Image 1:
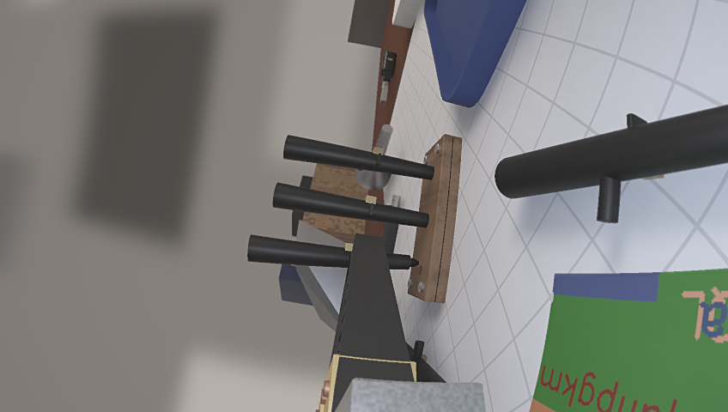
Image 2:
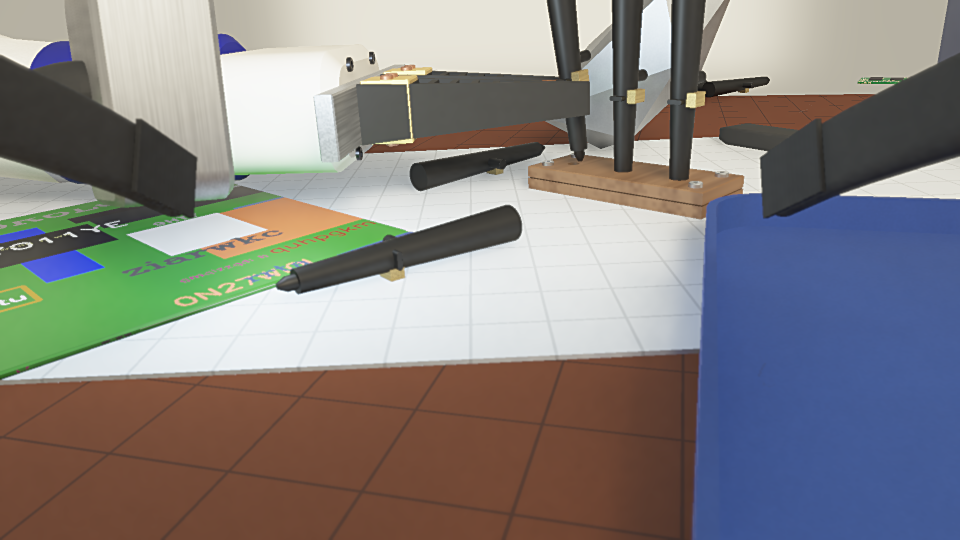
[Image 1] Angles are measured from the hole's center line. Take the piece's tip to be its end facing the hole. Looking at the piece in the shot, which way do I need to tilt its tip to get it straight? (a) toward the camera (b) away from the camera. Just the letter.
a
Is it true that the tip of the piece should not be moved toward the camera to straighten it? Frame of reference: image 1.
No
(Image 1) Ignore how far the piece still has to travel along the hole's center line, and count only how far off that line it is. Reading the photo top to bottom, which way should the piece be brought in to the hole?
Toward the bottom
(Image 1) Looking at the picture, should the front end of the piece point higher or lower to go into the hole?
lower
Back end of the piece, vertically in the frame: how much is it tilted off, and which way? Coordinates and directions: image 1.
4°, down
